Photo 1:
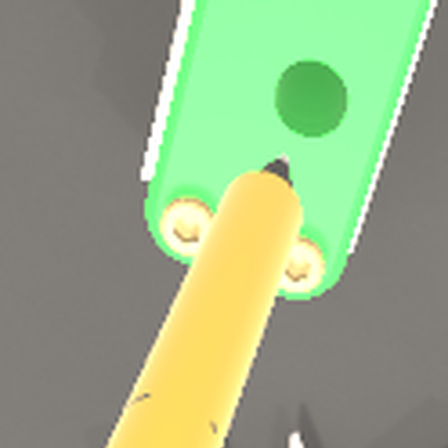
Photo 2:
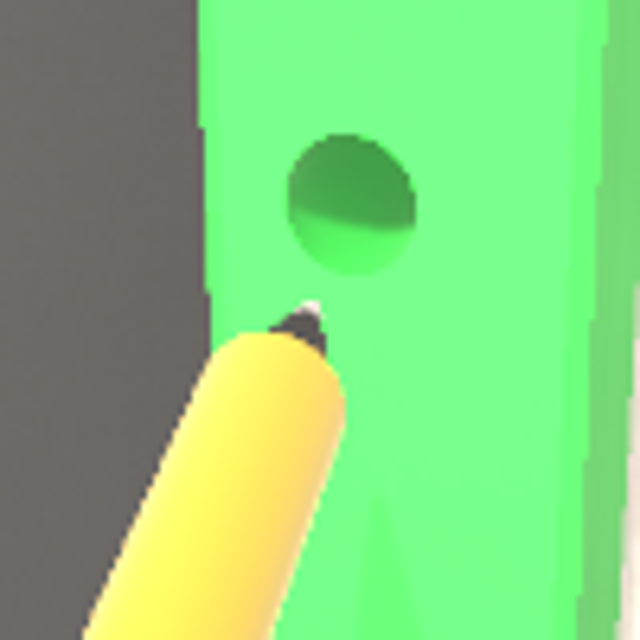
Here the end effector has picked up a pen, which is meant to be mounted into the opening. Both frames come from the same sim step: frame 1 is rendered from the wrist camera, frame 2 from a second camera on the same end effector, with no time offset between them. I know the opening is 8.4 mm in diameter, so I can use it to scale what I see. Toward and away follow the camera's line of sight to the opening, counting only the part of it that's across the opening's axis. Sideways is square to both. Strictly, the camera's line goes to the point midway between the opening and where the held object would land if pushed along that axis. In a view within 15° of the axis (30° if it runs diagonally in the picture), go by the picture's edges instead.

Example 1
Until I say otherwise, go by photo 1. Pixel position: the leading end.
x=284, y=157

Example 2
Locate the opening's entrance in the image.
x=311, y=99

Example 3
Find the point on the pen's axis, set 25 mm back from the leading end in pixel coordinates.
x=245, y=253

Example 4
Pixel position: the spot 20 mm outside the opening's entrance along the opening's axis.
x=297, y=166

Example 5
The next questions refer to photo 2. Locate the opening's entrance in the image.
x=350, y=205

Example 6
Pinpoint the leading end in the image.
x=313, y=306

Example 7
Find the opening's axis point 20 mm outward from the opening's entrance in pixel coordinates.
x=279, y=327

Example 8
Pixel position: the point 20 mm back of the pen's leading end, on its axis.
x=257, y=445

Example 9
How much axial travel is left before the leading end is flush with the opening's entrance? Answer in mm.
17.8 mm

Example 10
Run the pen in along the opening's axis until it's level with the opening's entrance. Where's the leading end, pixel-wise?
x=374, y=199

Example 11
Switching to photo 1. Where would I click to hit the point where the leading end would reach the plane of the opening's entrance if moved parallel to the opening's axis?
x=297, y=99

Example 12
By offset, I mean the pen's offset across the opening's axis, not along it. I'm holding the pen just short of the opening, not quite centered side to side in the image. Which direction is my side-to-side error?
Leftward.

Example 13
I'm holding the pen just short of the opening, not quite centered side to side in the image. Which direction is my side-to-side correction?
Rightward.

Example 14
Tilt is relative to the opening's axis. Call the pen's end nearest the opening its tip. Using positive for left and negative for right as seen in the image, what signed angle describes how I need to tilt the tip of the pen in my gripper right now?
3.8°

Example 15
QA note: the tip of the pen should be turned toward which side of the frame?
Left
